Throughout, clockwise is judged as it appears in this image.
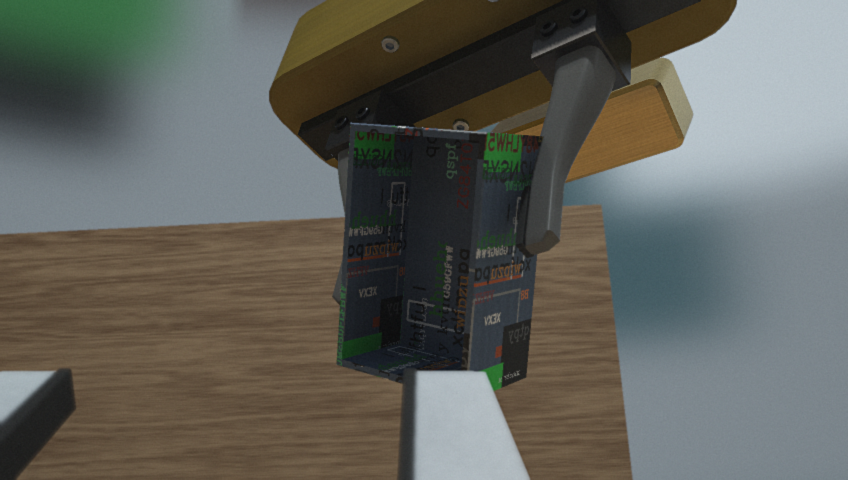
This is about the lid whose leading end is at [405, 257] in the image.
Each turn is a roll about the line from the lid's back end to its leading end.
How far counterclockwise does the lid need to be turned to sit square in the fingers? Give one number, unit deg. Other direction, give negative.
+23
